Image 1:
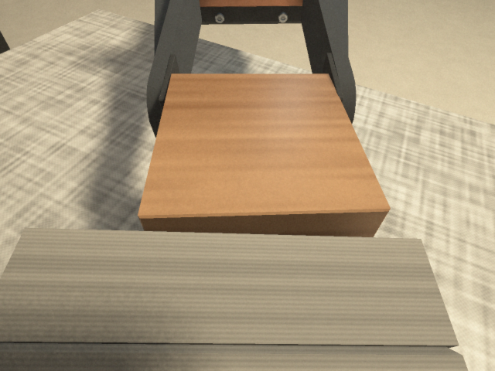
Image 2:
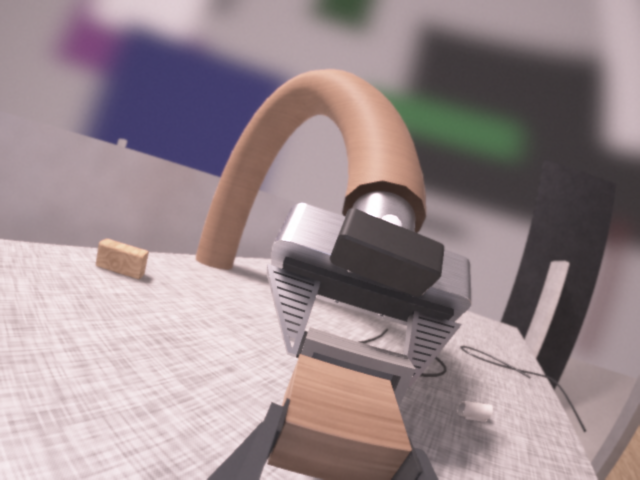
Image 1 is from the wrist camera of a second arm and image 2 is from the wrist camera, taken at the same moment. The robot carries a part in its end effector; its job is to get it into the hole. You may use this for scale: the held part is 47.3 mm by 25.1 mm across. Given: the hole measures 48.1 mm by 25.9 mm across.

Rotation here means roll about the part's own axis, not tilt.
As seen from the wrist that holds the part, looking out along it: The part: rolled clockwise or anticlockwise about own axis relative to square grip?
Anticlockwise
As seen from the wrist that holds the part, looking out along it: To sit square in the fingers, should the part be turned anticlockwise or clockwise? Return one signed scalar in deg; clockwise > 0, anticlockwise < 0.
2
